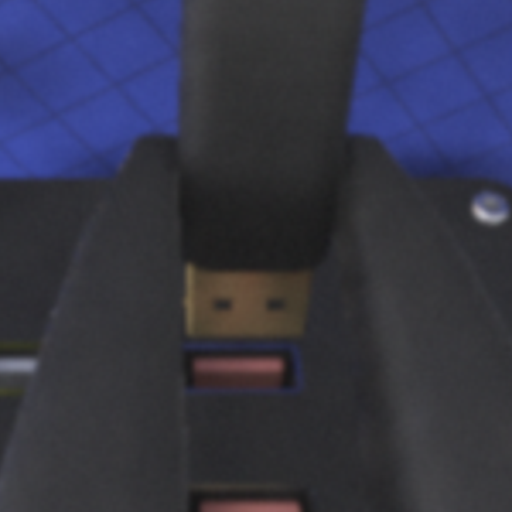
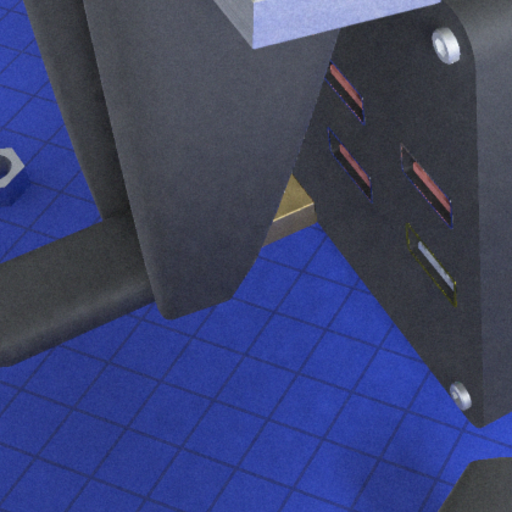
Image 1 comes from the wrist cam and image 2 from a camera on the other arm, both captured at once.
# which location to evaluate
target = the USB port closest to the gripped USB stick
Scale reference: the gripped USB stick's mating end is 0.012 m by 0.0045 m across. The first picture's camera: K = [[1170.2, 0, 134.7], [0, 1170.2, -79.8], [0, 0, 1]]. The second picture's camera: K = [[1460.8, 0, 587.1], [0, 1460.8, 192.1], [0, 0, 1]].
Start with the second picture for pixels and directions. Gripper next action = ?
It's lined up and straight, so guide it straight in.
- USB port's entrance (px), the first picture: (239, 368)
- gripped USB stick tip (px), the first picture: (244, 319)
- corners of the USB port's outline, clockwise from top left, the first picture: (180, 347), (294, 347), (299, 389), (182, 389)
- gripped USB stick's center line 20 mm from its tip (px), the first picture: (256, 191)
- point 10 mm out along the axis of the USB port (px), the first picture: (244, 312)
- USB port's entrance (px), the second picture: (350, 164)
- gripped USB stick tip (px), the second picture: (297, 187)
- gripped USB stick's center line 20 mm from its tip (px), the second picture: (169, 243)
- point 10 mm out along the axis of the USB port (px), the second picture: (289, 191)
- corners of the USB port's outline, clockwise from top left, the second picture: (328, 127), (369, 178), (372, 202), (331, 151)
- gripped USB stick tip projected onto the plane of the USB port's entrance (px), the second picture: (349, 164)
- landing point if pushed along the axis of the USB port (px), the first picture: (240, 367)
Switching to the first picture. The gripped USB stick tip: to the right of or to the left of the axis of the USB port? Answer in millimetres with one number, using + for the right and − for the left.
0.1
